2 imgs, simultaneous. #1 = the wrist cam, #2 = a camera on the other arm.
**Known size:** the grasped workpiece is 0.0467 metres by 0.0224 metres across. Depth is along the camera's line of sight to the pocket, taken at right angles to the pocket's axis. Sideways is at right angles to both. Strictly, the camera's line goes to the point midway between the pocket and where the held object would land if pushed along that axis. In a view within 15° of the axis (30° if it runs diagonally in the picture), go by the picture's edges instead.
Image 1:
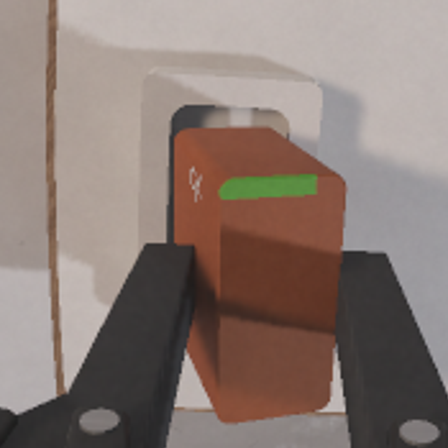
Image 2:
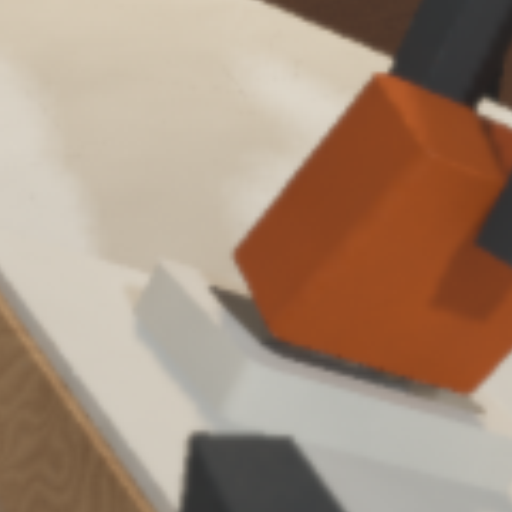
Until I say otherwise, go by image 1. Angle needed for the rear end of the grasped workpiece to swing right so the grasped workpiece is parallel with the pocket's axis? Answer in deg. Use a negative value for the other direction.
-15.2
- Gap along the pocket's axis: 4.6 mm
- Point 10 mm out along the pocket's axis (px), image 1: (224, 233)
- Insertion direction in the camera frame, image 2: [-0.40, 0.84, 0.36]
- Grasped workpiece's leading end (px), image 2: (352, 324)
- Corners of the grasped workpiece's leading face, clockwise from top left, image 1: (175, 130), (274, 127), (267, 321), (176, 331)
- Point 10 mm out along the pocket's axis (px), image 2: (376, 300)
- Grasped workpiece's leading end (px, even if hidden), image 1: (223, 232)
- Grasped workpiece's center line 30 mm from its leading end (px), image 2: (468, 193)

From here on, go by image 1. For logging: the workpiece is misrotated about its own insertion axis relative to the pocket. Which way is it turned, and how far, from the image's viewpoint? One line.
counterclockwise 1.8 degrees
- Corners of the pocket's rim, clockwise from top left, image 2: (198, 281), (416, 347), (496, 419), (267, 353)
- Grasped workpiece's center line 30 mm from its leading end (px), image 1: (264, 286)
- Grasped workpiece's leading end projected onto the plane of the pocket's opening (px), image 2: (339, 347)
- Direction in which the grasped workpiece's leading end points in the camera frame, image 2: [-0.48, 0.68, 0.55]
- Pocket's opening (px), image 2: (347, 350)
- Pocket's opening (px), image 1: (224, 217)

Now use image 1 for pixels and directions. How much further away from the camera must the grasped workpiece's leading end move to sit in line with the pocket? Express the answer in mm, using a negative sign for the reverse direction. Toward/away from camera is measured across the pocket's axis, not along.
-1.8

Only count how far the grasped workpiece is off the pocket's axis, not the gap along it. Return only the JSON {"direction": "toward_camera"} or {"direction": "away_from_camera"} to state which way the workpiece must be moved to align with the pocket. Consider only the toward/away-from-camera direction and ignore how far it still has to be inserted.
{"direction": "toward_camera"}
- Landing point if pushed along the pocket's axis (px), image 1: (223, 225)

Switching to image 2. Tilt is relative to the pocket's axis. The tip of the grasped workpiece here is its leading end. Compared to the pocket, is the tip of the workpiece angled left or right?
Left.

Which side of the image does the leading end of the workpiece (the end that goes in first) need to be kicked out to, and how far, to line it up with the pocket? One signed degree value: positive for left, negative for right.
-10.8°
